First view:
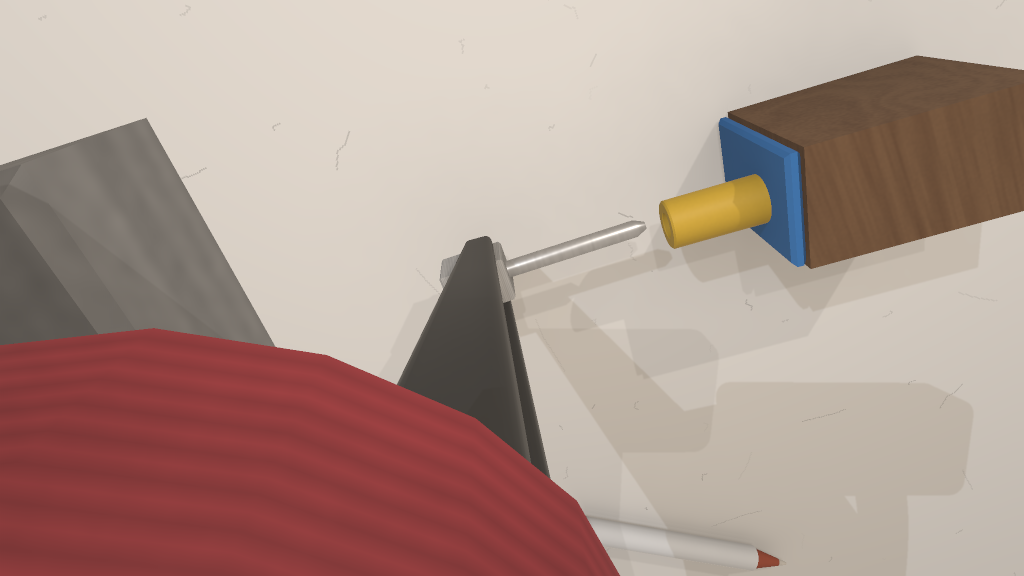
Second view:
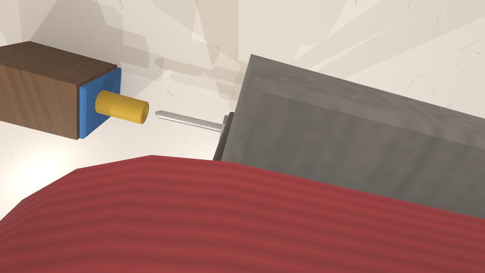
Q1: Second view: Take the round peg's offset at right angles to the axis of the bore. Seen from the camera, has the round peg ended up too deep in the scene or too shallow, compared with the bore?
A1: Too deep
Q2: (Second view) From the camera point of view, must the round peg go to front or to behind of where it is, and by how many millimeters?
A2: To front, 2.8 mm
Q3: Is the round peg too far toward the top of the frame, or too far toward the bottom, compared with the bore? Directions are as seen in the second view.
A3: Too far toward the top
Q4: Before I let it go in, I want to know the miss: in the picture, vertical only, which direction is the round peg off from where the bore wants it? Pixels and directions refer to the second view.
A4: Up
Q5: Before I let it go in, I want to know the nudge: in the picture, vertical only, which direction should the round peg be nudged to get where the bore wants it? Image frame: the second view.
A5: Down
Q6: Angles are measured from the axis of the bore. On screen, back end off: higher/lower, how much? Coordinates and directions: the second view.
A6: Higher, 2°
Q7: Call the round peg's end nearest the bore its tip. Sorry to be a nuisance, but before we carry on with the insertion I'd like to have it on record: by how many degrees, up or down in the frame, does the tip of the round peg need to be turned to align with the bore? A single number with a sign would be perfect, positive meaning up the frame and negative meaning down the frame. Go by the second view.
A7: +2°
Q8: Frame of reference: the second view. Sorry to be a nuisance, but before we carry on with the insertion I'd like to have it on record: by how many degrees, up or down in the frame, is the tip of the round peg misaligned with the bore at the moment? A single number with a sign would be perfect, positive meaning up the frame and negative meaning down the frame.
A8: -2°
